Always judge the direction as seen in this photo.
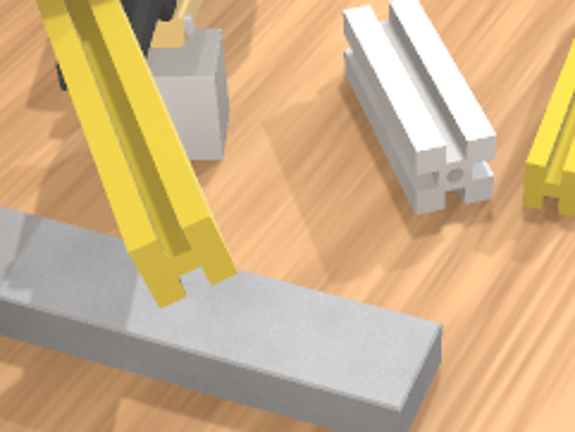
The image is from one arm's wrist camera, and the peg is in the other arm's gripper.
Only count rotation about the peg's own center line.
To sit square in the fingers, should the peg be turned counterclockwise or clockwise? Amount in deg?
clockwise, 14°
